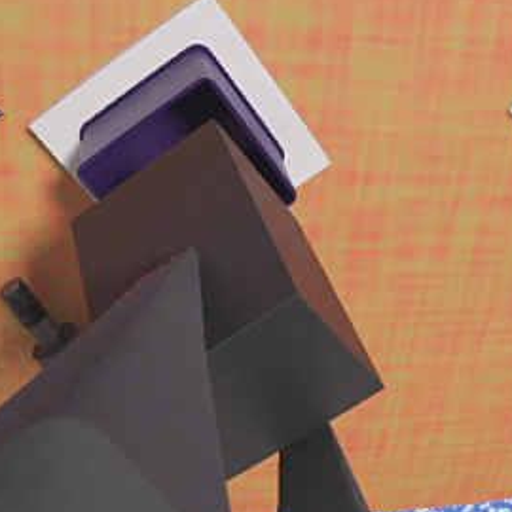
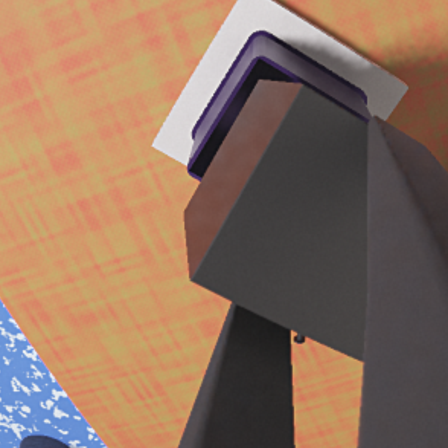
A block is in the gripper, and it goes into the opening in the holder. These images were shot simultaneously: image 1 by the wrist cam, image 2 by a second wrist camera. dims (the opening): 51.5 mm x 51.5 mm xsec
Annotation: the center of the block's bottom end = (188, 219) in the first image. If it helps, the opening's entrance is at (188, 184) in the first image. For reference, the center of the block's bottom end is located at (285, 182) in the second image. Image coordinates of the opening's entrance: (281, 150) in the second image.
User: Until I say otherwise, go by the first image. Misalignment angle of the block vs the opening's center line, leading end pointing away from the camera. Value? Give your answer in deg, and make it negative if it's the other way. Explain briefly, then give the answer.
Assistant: Leading end at (188, 219)
50 mm back along its center line: (235, 342)
If it were straight, that would be at (200, 310)
The difference has a component of 40.8 px farther from the camera
At about 3.3 px/mm, that's 40.8 / 3.3 = 12.4 mm
Its tail end leans asin(12.4 / 50) = 14° that way, so its leading end points closer to the camera
So: -14

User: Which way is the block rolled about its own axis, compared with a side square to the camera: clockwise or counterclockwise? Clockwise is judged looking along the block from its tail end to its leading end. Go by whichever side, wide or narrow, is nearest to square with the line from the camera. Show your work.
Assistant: Across its leading end, its midline runs from (122, 265) to (258, 171)
Square to the camera, that would run from (110, 249) to (267, 190)
So it's rolled about 19° counterclockwise
So: counterclockwise

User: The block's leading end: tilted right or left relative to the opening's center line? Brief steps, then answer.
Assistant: Leading end at (188, 219)
50 mm back along its center line: (235, 342)
If it were straight, that would be at (200, 310)
The difference has a component of 30.6 px right
At about 4.02 px/mm, that's 30.6 / 4.02 = 7.6 mm
Its tail end leans asin(7.6 / 50) = 9° that way, so its leading end points left
So: left
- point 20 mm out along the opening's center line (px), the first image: (192, 210)
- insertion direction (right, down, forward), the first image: [-0.11, -0.49, 0.86]
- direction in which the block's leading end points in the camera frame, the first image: [-0.27, -0.66, 0.70]
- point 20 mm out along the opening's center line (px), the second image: (283, 172)
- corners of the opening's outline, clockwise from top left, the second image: (258, 57), (376, 128), (301, 232), (188, 170)
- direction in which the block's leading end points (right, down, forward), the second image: [-0.21, -0.10, 0.97]
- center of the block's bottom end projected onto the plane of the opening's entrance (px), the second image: (282, 153)
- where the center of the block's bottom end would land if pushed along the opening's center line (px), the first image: (184, 184)
